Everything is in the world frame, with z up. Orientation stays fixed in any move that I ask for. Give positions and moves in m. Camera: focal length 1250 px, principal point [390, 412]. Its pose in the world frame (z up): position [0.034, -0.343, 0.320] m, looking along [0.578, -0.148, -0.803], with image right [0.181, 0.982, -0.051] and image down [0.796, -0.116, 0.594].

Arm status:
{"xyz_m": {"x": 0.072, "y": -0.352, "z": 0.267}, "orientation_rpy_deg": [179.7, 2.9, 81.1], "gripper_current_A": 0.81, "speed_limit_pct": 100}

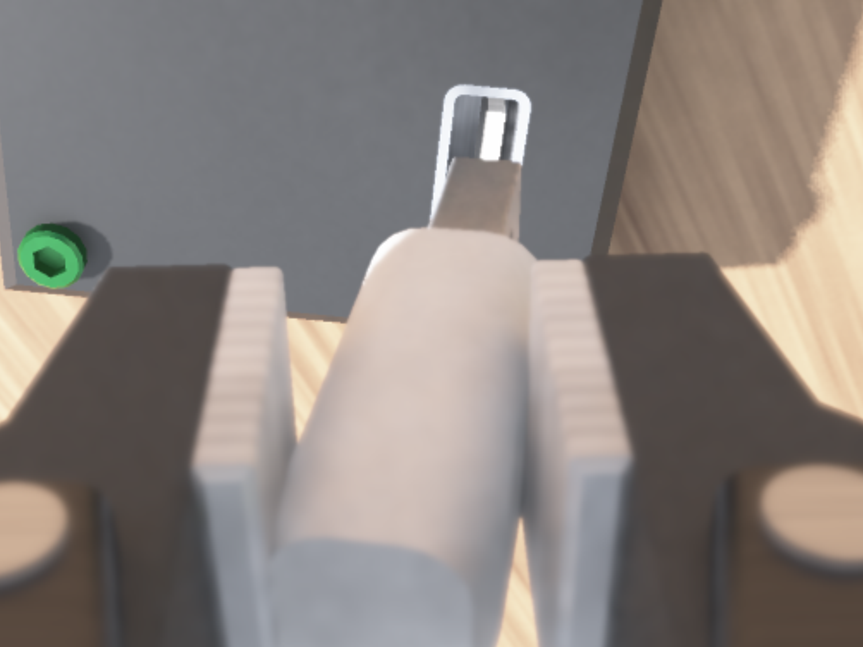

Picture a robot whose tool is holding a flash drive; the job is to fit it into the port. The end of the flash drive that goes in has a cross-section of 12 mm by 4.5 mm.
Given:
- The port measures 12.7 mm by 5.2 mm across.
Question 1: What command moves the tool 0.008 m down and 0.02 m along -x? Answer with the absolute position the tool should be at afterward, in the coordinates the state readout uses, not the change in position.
{"x": 0.052, "y": -0.352, "z": 0.259}
